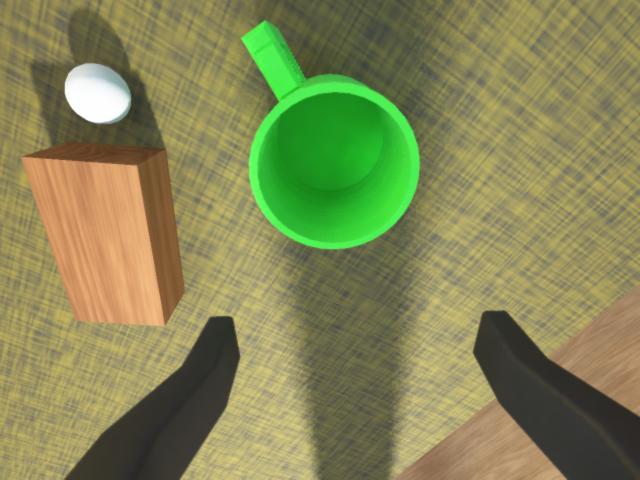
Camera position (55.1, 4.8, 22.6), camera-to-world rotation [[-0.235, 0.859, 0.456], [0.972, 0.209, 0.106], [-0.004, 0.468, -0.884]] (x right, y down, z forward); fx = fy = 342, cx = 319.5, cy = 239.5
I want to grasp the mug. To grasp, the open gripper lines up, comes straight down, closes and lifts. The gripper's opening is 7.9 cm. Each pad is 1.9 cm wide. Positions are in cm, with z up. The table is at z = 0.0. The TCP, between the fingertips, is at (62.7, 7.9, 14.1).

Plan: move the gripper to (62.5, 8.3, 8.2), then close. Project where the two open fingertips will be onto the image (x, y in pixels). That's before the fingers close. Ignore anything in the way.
(273, 248) and (438, 244)

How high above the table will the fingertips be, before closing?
8.2 cm

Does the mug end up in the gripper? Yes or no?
No

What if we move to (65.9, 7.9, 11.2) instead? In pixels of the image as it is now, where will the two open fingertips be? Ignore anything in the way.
(241, 345) and (419, 341)

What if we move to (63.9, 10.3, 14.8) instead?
(299, 392) and (535, 388)

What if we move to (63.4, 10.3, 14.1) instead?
(304, 365) and (533, 361)

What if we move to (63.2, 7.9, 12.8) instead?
(242, 324) and (456, 320)
